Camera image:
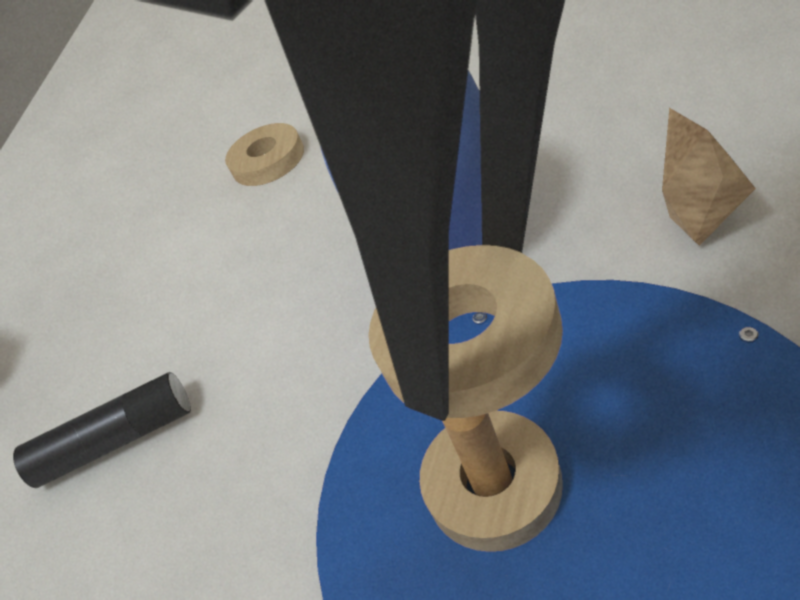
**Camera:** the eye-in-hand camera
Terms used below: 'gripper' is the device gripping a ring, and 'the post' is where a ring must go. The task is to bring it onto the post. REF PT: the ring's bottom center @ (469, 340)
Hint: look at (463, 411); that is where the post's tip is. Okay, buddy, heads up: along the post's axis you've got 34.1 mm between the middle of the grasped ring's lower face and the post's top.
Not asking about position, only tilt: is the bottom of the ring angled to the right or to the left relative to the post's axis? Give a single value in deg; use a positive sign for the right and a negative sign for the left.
+2
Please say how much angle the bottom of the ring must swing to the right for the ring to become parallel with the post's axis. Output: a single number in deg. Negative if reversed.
-2
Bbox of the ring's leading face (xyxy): [383, 274, 562, 418]
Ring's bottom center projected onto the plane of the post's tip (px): (498, 420)
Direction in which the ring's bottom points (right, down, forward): [0.32, 0.66, 0.68]
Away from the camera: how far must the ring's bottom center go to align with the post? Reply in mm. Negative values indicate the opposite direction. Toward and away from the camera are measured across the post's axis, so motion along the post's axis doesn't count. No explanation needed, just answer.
+6
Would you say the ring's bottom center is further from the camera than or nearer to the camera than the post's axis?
Nearer
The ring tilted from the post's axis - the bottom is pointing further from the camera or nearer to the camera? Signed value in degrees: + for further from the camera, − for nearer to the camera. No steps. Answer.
-2
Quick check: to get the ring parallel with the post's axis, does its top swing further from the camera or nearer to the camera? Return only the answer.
Nearer
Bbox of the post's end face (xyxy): [441, 392, 485, 431]
